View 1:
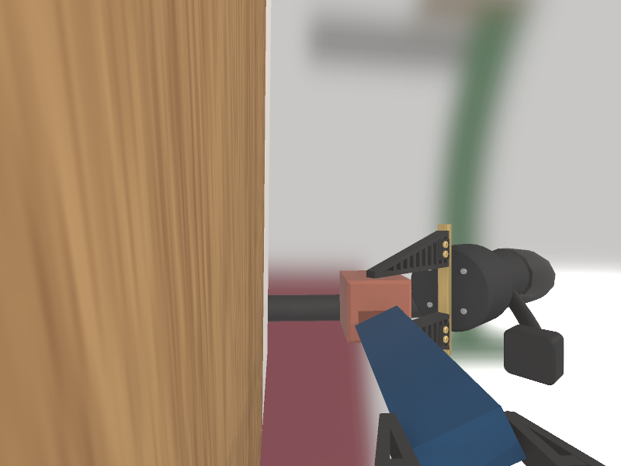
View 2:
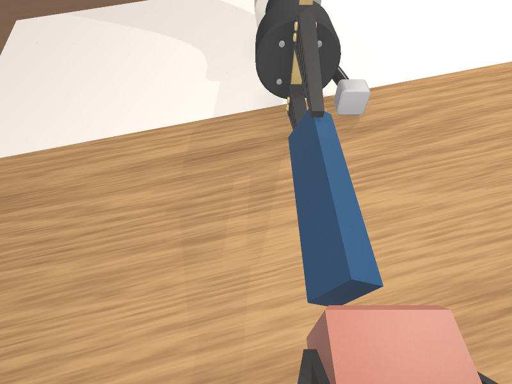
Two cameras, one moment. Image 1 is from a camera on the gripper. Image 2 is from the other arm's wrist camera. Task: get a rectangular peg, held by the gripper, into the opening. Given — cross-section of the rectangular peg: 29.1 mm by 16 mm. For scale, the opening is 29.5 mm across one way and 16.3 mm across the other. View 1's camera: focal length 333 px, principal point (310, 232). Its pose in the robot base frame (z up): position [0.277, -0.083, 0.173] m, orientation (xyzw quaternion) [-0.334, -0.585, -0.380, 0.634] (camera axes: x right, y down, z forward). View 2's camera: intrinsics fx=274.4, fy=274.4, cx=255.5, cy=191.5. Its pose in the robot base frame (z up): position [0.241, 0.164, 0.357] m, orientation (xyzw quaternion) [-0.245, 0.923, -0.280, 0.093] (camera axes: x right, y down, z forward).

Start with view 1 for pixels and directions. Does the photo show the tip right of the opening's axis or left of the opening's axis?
left
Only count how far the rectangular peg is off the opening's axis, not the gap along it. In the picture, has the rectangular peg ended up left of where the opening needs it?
Yes
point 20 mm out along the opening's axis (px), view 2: (338, 270)
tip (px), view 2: (343, 295)
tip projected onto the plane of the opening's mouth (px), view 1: (377, 322)
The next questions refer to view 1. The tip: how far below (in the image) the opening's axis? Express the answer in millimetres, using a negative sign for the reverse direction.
-0.5
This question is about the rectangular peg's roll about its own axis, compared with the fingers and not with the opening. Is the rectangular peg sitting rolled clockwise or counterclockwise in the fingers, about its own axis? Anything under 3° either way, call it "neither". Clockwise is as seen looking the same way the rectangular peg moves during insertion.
counterclockwise
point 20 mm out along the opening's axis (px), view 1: (388, 333)
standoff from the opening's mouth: 10.1 mm
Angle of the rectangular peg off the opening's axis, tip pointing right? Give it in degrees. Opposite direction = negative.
1
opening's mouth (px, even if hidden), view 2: (348, 319)
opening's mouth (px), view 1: (380, 323)
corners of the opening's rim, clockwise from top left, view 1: (358, 311), (403, 310), (403, 335), (358, 335)
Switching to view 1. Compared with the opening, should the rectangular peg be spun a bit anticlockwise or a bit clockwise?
clockwise
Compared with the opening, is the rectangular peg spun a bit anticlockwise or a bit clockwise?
anticlockwise
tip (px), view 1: (381, 327)
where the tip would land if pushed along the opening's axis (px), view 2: (348, 321)
